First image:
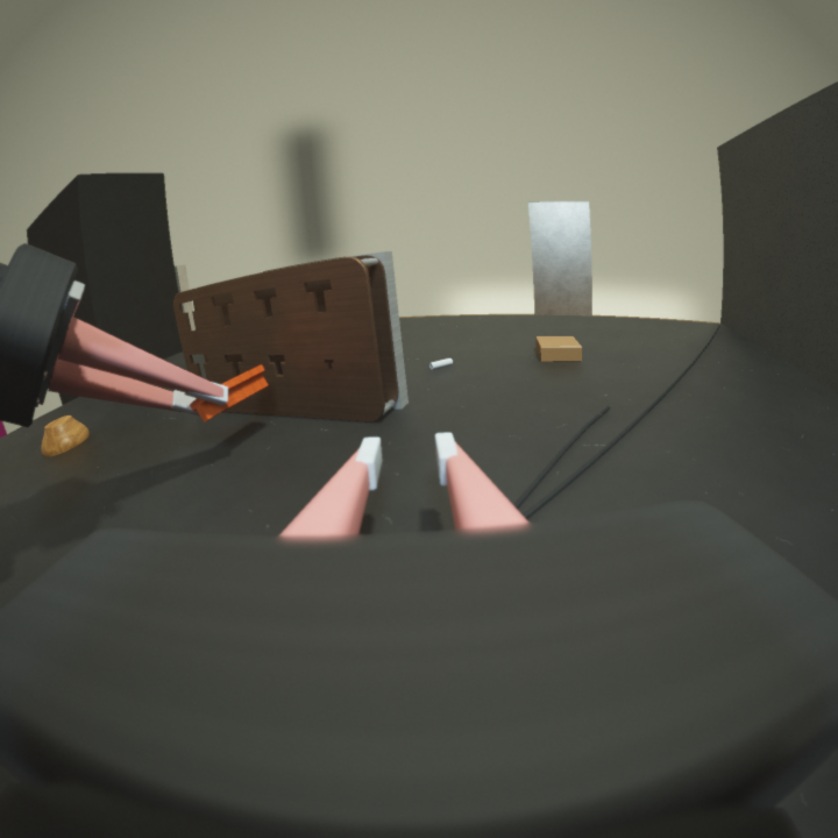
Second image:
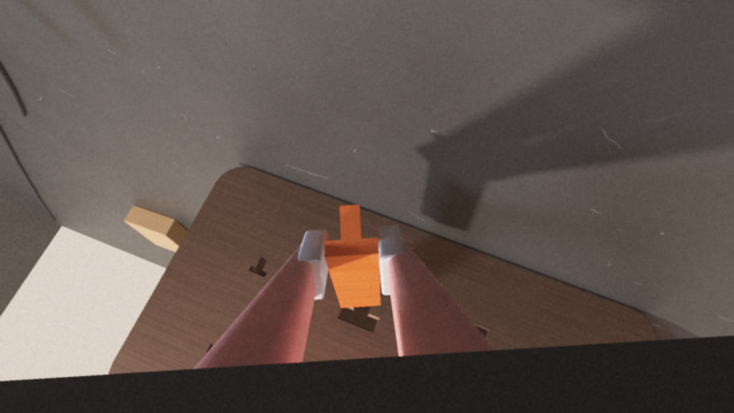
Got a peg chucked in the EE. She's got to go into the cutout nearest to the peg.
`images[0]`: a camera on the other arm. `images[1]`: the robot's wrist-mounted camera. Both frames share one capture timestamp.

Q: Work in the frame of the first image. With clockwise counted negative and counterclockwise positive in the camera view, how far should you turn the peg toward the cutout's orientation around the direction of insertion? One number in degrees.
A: -25.0°
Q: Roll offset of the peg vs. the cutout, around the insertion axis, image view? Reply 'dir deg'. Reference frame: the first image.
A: ccw 25.0
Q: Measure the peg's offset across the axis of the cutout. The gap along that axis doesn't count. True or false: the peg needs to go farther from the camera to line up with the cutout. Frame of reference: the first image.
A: True
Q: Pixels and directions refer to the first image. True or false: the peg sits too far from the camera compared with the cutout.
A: False
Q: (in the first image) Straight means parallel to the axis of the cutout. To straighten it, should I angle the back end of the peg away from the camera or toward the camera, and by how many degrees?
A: Away from the camera, 1.8 degrees
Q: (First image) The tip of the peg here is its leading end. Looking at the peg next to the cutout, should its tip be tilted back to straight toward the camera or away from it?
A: Its tip should be tilted back toward the camera.
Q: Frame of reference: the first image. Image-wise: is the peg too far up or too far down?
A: Too far down
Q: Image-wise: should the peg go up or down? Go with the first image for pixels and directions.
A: Up
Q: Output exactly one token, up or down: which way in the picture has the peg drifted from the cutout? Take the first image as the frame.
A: down
